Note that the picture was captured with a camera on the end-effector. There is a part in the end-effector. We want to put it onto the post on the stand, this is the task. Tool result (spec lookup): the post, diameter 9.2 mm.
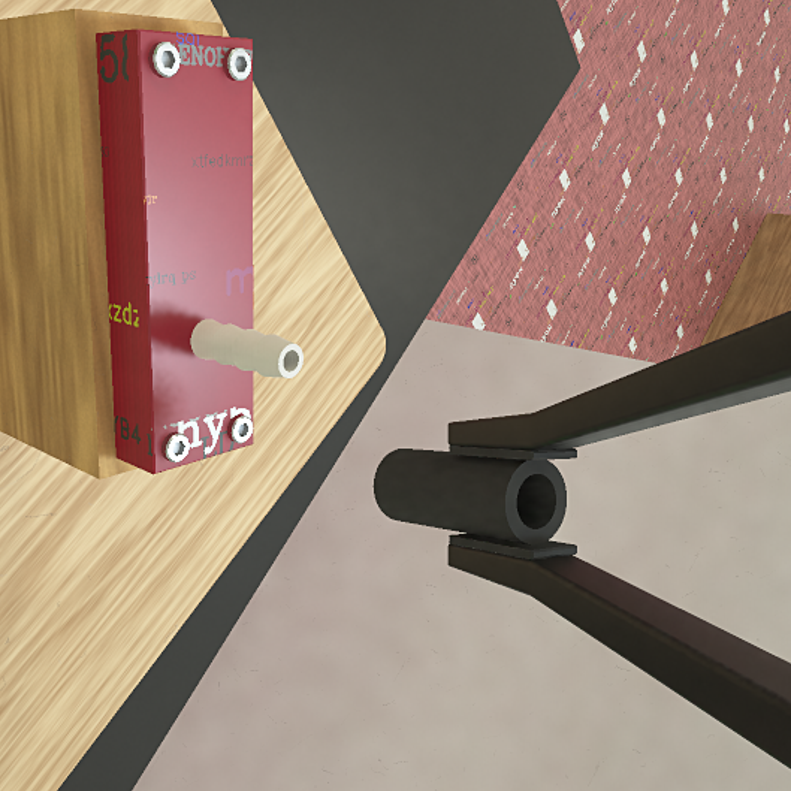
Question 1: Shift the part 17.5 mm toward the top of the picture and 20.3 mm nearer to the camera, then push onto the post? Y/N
No. Tilt the part's rear end 9 degrees toward the bottom of the picture and 16 degrees further from the camera, pivoting on its leading end. Then make that move, and guide it straight on.
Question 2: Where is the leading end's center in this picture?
(401, 484)
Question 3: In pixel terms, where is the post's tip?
(291, 361)
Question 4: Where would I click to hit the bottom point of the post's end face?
(285, 377)
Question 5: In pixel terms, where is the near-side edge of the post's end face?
(279, 356)
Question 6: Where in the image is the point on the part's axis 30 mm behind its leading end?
(507, 497)
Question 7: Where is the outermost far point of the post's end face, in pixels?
(302, 365)
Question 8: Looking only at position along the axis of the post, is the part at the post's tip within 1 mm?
no
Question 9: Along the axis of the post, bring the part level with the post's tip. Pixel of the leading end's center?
(327, 458)
